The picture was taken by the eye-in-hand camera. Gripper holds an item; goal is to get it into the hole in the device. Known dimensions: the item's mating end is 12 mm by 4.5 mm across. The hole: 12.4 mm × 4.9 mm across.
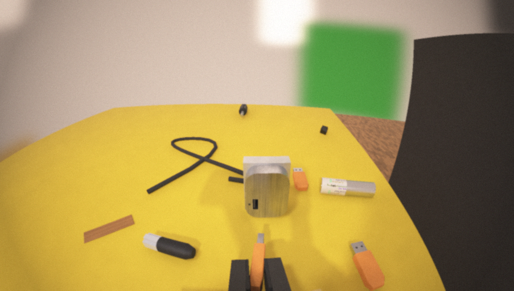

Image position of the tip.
x=260, y=238
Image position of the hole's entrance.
x=255, y=204
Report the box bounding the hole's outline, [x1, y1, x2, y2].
[252, 198, 258, 209]
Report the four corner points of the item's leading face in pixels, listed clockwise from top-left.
x=257, y=232, x=264, y=233, x=263, y=244, x=257, y=244
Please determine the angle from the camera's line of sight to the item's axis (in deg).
43°
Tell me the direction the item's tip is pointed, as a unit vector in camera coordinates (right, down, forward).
[0.08, -0.26, 0.96]
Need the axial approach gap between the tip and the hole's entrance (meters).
0.0401 m
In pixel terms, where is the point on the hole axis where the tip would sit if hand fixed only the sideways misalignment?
x=255, y=238
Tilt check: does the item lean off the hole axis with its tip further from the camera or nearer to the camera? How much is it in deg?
further, 8°
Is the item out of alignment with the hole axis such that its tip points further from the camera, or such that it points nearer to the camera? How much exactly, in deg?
further, 8°
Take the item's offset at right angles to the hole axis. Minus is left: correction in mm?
-4.3 mm
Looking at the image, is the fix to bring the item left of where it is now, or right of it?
The fix is to bring it left.
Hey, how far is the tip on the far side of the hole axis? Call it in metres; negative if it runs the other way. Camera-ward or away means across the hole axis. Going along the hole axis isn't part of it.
0.0002
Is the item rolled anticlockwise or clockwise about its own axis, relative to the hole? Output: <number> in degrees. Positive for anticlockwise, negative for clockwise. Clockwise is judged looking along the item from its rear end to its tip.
0
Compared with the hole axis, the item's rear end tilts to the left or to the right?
left
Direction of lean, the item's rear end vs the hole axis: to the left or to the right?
left
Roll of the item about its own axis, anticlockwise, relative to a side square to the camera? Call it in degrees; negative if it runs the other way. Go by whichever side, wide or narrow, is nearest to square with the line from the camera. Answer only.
3
